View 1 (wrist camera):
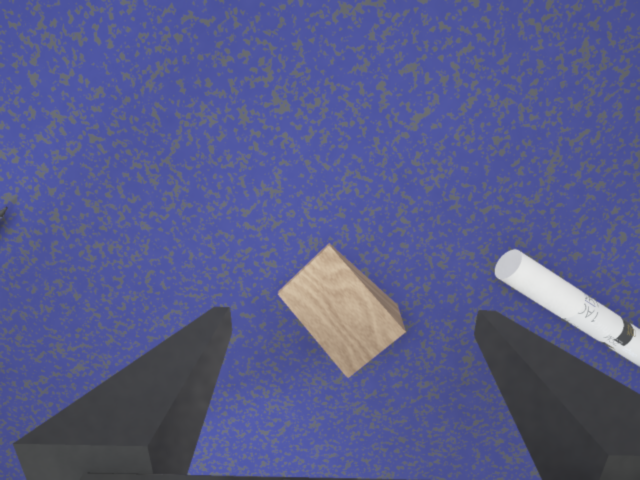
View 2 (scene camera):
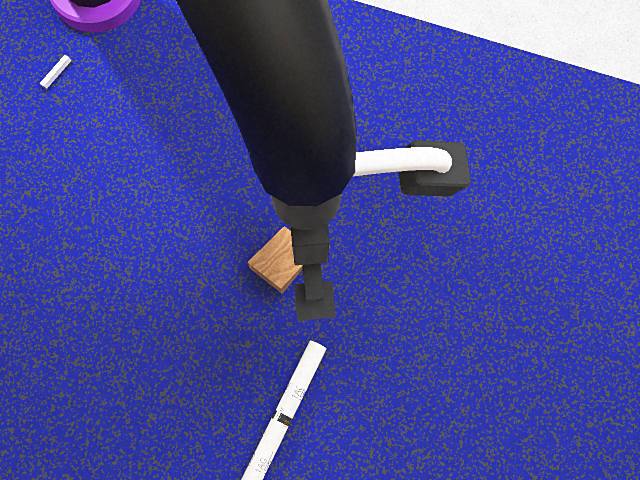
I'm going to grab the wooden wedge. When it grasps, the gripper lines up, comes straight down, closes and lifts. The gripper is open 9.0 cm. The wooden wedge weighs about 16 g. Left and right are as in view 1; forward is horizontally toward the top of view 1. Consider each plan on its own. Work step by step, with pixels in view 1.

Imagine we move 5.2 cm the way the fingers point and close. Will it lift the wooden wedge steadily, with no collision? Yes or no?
Open fingertips: [255, 260] and [438, 262]
Their height above the table: 0.5 cm
Way in: clear.
The fingers overlap it by 0.7 cm from their tips.
They meet a corner or a slope.
That's too steep for friction to hold.
Answer: No

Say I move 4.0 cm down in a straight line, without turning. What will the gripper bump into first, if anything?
Path of the gripper's tip: [352, 320] to [347, 272]
Height above the table: 5.7 cm to 1.7 cm
Nothing is in the way.
Answer: Nothing

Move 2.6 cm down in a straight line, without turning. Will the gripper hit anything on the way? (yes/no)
Path of the gripper's tip: [352, 320] to [349, 287]
Height above the table: 5.7 cm to 3.1 cm
Nothing is in the way.
Answer: no
